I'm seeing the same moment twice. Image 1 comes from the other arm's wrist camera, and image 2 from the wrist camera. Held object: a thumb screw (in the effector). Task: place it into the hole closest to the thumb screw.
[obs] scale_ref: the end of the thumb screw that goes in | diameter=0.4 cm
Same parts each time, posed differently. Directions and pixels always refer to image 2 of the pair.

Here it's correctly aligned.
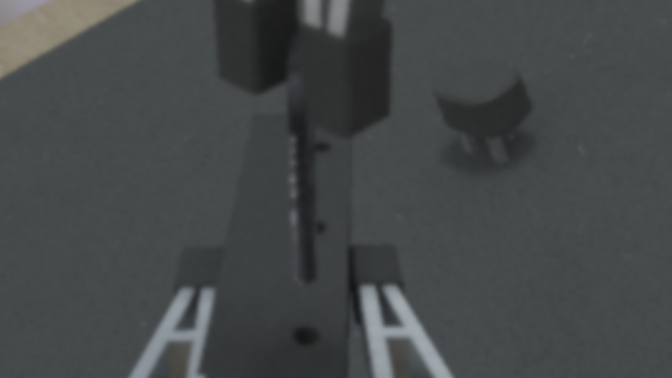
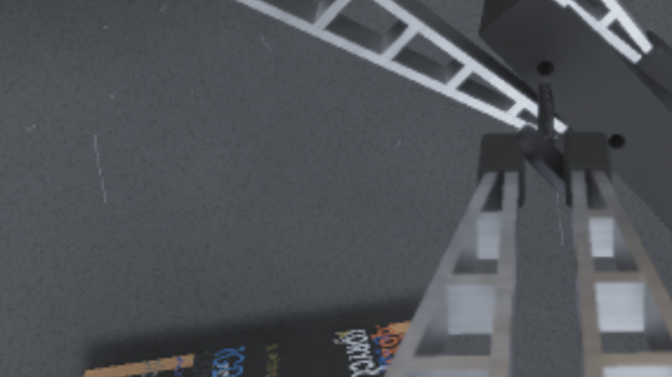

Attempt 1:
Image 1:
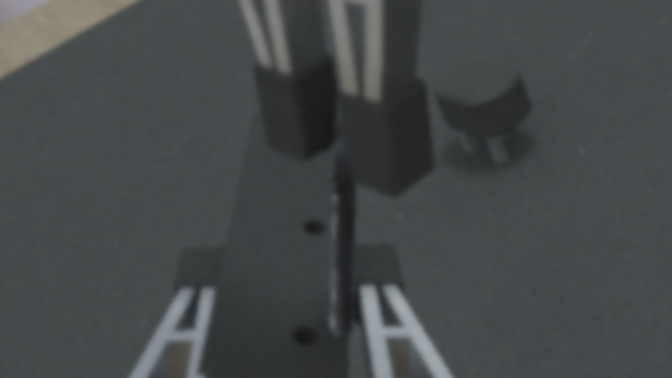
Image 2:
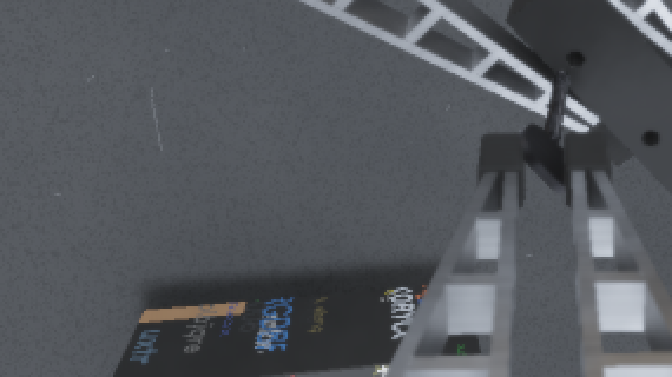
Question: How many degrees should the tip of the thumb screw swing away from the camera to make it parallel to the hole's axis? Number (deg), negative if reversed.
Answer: 1
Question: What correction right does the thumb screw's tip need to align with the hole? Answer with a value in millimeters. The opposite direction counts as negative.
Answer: 2.6
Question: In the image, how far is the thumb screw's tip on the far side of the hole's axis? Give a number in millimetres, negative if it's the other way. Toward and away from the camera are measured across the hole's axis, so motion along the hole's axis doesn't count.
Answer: 5.1
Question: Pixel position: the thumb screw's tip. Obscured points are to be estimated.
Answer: (561, 77)
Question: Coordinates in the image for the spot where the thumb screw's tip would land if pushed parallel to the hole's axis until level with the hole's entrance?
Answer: (561, 76)
